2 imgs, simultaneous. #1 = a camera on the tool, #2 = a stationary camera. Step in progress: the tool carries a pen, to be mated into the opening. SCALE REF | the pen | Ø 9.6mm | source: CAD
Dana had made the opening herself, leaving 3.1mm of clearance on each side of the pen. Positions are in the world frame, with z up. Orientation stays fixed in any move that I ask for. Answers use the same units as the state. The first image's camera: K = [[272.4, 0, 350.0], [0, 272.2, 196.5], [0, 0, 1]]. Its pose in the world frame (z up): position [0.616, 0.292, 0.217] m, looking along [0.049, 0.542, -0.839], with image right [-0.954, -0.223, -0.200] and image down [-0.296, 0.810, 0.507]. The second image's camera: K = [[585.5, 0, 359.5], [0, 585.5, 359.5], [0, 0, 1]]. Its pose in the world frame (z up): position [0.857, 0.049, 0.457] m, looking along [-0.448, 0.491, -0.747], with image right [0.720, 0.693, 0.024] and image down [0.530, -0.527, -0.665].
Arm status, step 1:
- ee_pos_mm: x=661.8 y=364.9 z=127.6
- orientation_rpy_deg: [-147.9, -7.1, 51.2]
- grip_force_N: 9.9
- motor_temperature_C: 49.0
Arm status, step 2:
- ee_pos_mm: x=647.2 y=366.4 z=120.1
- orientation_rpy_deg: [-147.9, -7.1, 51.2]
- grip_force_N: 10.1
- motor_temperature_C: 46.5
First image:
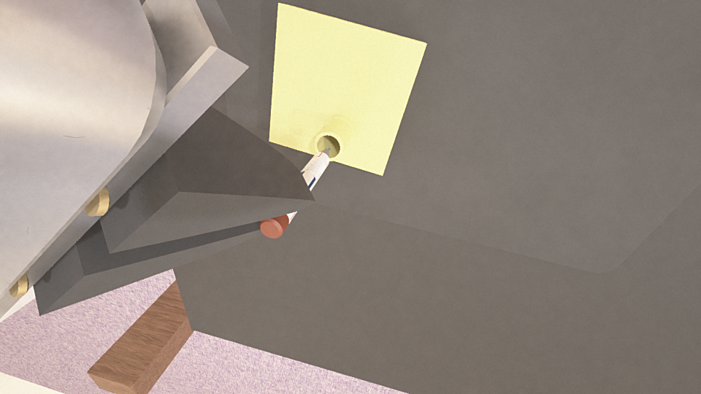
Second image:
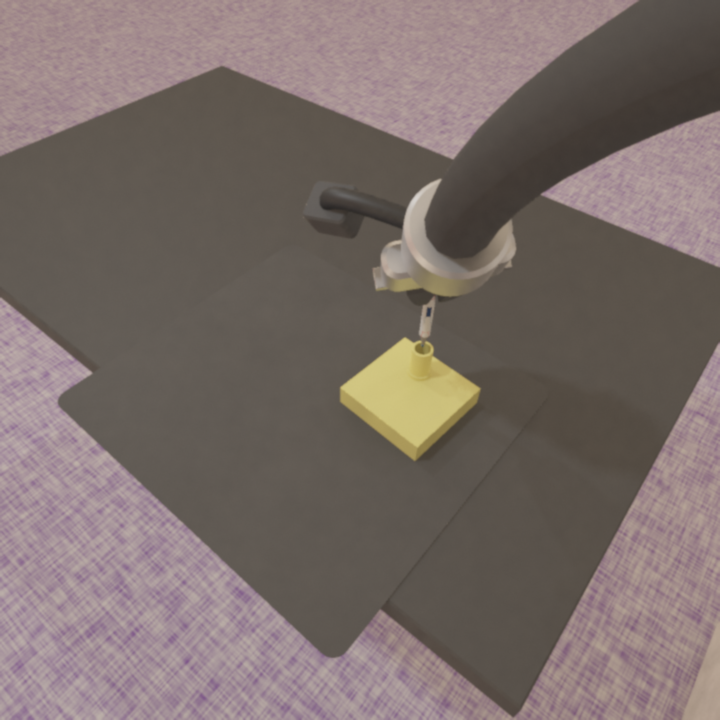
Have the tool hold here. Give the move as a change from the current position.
x=0.0 y=0.0 z=0.0
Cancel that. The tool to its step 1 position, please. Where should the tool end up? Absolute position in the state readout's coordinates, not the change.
x=661.8 y=364.9 z=127.6
